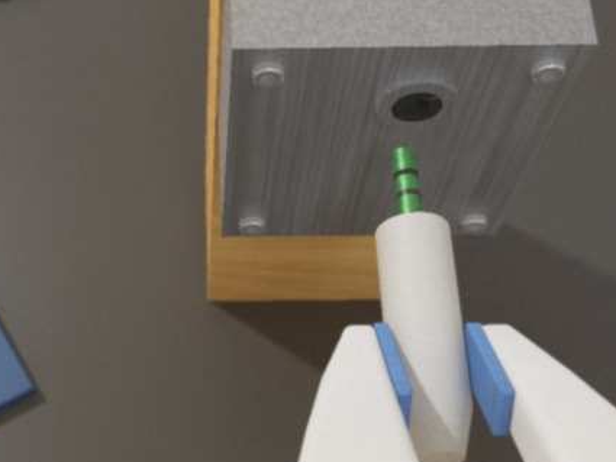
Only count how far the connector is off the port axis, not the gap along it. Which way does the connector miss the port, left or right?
left

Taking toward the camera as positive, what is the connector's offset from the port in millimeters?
3.3 mm

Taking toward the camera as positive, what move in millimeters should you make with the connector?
-3.3 mm

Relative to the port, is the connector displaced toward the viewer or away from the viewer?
Toward the viewer

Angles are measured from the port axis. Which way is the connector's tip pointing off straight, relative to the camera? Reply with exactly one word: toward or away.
away

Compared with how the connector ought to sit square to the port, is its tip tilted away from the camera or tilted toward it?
Away from the camera

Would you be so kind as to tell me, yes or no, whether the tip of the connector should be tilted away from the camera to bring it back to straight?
No
